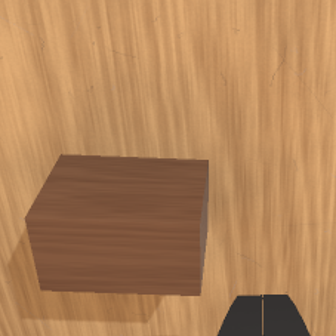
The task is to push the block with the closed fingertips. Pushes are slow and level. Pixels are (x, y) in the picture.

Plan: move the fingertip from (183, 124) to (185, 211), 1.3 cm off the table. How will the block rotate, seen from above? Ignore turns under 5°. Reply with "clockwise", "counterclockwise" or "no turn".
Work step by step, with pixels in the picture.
In the picture, it goes mostly down.
The center of mass is at (128, 222). Projected to the push's height, it's at (131, 212).
The push's line passes right of the center of mass.
Pushing down, right of the center of mass, turns it clockwise.
Answer: clockwise
